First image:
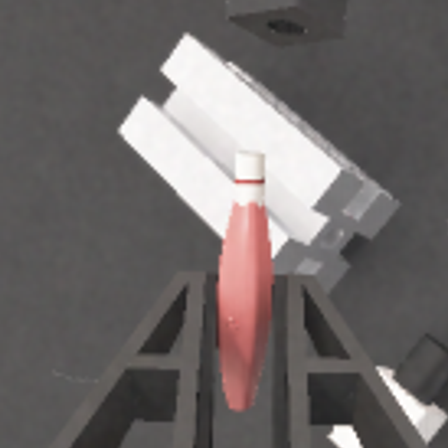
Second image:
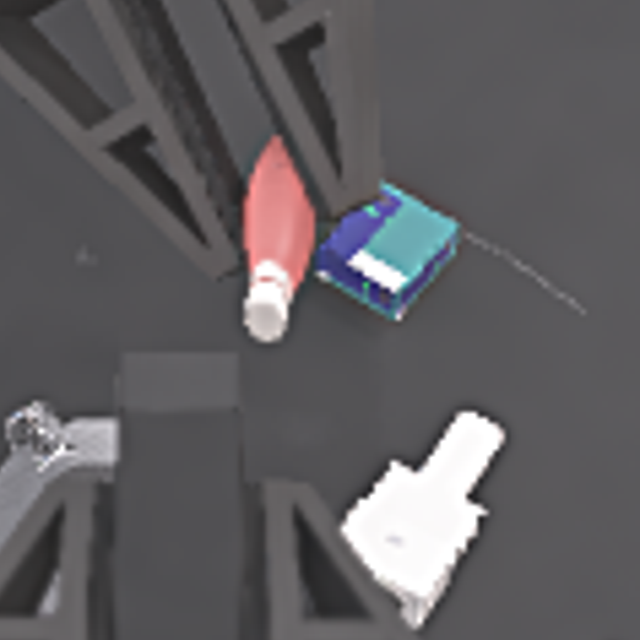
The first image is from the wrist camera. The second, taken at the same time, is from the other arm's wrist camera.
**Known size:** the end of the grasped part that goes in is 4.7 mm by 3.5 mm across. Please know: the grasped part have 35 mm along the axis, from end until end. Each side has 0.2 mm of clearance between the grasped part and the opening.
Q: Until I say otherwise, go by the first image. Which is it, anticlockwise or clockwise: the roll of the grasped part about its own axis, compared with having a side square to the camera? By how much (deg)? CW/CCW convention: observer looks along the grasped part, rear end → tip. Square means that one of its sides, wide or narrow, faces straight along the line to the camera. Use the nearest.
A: Hard to tell from this view: probably between 16 deg clockwise and 26 deg anticlockwise. I'd look again from closer, or from another side.
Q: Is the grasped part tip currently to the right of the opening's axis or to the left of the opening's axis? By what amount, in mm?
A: 2.9 mm left
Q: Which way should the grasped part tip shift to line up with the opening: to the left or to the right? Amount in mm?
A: 2.9 mm right
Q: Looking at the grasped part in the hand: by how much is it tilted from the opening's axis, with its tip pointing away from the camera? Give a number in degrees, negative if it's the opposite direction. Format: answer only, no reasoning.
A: -17
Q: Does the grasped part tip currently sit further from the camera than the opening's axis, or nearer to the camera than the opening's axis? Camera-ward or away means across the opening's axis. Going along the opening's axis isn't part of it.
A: Further
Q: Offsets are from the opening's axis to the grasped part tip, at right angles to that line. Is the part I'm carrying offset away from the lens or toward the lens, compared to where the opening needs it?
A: It's offset away from the lens.
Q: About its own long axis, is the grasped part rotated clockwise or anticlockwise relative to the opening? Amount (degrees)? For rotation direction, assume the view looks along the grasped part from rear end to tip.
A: Hard to tell from this view: somewhere between 21 deg clockwise and 10 deg anticlockwise. I'd look again from closer, or from another side.
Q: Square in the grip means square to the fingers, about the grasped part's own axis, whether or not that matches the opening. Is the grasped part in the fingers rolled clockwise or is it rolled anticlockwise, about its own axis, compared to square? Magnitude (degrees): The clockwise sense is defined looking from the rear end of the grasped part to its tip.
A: Unclear from this view: somewhere between 8 deg anticlockwise and 39 deg anticlockwise. A closer look or another angle would help.
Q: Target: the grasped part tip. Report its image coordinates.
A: [250, 153]
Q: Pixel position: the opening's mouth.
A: [285, 27]
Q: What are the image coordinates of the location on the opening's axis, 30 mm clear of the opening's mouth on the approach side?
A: [262, 274]
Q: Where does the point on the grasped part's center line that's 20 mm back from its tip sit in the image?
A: [244, 302]
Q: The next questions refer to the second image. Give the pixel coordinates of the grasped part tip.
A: [265, 321]
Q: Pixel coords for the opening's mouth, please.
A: [179, 394]
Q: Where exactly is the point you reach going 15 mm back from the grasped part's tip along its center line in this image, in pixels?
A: [278, 236]
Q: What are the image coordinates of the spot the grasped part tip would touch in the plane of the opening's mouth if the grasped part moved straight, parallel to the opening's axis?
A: [268, 438]
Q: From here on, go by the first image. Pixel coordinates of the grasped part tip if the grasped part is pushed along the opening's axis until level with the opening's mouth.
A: [260, 51]
